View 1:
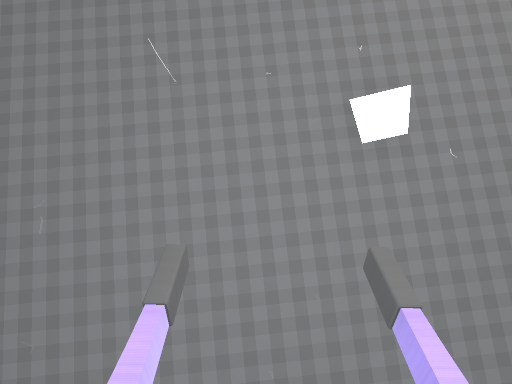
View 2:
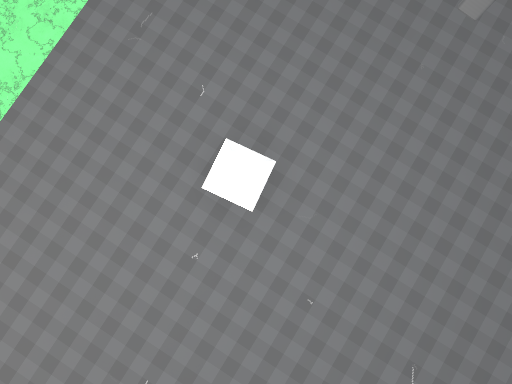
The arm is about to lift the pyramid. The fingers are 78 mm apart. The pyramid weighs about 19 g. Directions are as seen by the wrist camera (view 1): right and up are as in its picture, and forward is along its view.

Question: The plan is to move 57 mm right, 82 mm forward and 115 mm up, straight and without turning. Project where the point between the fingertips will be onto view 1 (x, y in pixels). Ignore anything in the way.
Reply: (346, 73)

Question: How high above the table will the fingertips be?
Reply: 20 mm

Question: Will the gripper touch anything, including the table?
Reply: Yes.

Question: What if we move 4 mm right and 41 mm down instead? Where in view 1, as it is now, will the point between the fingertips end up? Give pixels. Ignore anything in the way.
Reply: (284, 349)

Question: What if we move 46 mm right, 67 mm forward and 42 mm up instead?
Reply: (338, 172)

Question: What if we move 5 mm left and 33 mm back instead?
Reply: (268, 280)

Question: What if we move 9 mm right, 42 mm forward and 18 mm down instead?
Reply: (286, 270)
